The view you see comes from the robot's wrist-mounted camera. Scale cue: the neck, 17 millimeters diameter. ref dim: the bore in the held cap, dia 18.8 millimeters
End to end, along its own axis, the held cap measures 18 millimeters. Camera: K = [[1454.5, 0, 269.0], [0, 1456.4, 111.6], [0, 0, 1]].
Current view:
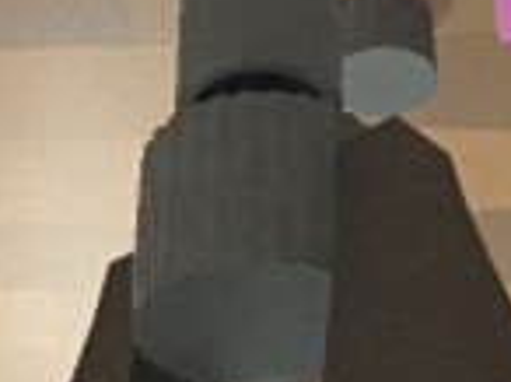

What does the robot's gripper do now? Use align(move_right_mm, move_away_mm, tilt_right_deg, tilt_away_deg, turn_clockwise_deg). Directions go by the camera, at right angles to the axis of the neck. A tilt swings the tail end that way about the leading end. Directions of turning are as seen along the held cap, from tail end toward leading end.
align(-0.6, -0.6, 0, 0, 0)

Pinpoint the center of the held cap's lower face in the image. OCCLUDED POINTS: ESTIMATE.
(265, 168)

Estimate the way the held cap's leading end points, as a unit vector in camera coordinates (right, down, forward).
[0.00, -0.79, 0.61]

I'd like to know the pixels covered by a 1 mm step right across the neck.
10.0

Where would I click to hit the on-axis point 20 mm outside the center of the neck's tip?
(258, 288)

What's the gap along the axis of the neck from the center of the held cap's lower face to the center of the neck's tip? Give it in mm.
6.1 mm

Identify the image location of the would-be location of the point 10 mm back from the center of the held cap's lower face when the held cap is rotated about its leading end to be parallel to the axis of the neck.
(264, 255)

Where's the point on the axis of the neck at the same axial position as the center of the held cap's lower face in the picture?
(259, 165)

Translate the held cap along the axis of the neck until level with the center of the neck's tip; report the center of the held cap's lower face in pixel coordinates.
(265, 118)
